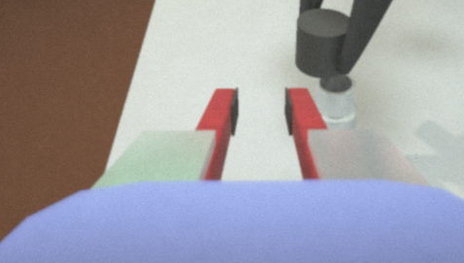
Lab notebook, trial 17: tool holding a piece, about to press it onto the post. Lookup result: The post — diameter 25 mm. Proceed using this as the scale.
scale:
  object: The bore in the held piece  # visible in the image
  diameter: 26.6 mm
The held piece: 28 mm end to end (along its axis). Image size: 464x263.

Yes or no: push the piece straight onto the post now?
No. Tilt the piece's tail end 4° left and 3° away from the camera, pivoting on its leading end. Shift the piece 9.4 mm right and 6.3 mm away from the camera. Then push it straight on.
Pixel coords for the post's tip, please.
(335,82)
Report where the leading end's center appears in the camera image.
(320,62)
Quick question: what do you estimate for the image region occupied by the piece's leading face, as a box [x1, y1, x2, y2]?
[295, 48, 346, 78]
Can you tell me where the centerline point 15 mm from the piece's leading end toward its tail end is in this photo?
(322,41)
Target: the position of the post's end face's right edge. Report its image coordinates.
(355,83)
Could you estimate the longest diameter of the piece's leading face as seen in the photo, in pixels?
51
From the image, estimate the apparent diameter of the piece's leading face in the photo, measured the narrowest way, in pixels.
30
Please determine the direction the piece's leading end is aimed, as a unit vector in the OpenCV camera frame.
[0.02, 0.79, 0.62]
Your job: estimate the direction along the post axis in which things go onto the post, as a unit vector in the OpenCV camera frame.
[0.09, 0.82, 0.56]
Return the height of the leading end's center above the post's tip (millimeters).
19.2
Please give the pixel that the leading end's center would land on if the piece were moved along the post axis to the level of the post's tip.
(320,88)
